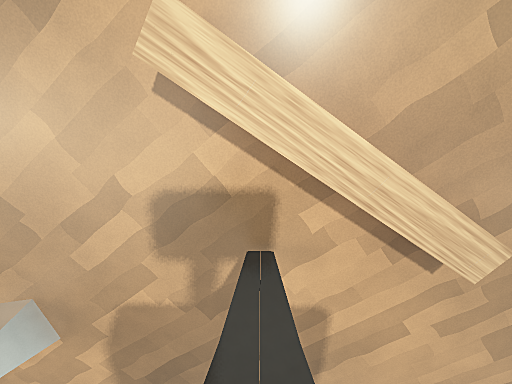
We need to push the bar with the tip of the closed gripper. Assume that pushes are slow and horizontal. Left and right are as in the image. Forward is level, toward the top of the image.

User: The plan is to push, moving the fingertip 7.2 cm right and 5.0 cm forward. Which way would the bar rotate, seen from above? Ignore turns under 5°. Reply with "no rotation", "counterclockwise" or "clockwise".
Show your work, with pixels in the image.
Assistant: The push goes from (260, 254) to (425, 162).
In the image, it goes mostly right.
The center of mass is at (342, 162).
The push's line passes below the center of mass.
Pushing right, below the center of mass, turns it counterclockwise.
Answer: counterclockwise

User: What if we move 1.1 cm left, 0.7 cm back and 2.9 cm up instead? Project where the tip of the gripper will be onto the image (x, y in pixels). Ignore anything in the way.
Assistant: (232, 312)

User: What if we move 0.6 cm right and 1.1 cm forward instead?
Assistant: (272, 236)

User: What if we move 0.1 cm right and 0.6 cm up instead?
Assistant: (261, 262)

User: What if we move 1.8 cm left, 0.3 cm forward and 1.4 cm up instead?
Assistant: (221, 267)

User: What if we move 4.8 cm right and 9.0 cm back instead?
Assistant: (330, 368)
